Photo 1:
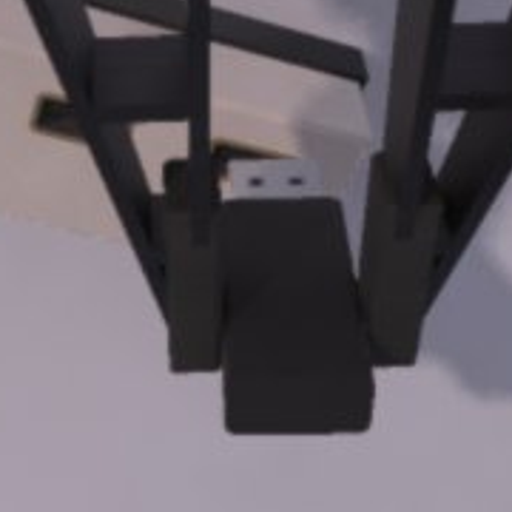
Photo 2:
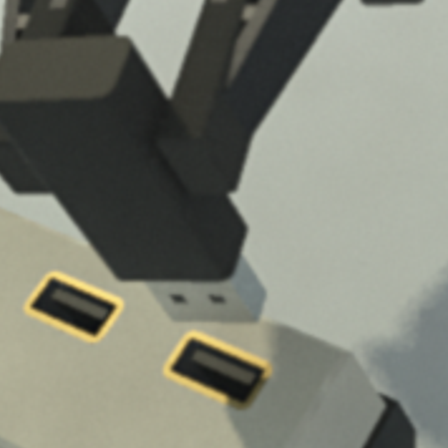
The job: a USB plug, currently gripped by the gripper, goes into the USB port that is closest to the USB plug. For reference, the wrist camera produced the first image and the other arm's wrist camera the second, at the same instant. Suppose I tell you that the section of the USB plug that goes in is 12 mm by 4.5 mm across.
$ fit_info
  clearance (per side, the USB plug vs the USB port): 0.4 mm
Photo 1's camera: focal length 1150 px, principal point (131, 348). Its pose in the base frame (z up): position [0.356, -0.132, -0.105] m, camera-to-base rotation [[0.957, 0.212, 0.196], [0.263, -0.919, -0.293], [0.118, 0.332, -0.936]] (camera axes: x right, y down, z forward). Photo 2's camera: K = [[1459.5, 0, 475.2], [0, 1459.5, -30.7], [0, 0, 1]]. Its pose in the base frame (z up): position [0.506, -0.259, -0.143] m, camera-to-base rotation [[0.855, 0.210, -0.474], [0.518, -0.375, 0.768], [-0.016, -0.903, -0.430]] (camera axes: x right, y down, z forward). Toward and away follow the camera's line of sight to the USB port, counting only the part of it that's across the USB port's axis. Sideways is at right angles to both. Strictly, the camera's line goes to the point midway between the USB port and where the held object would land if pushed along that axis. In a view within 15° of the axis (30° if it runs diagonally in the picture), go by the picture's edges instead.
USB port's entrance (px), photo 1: (251, 167)
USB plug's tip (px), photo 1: (272, 172)
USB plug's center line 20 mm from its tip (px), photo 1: (282, 259)
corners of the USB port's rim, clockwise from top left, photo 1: (215, 141), (298, 163), (285, 191), (203, 170)
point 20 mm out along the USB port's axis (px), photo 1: (261, 254)
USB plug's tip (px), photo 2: (220, 307)
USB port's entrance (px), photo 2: (217, 369)
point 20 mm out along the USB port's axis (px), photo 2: (155, 291)
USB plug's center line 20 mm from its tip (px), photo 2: (156, 215)
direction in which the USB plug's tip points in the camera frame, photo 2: [0.25, 0.69, 0.68]
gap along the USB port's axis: 8 mm
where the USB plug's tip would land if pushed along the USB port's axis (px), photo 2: (242, 338)
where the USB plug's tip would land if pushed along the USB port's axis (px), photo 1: (268, 140)
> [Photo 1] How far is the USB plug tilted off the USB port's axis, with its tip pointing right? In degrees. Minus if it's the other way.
+1
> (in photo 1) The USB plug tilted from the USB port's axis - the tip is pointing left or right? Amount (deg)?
1° right
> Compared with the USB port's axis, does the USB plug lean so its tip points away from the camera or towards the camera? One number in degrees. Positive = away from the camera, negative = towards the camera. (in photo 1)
+3
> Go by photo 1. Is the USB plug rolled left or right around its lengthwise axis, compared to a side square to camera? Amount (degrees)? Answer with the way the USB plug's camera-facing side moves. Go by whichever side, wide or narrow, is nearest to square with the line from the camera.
7° right
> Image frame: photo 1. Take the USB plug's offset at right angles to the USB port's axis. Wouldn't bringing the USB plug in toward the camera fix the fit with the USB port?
No
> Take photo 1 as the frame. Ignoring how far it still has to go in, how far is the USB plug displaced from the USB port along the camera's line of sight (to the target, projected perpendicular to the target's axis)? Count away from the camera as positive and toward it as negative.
-4 mm
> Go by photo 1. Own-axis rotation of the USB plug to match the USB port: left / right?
right
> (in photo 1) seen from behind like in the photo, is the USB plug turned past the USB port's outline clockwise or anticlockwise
anticlockwise
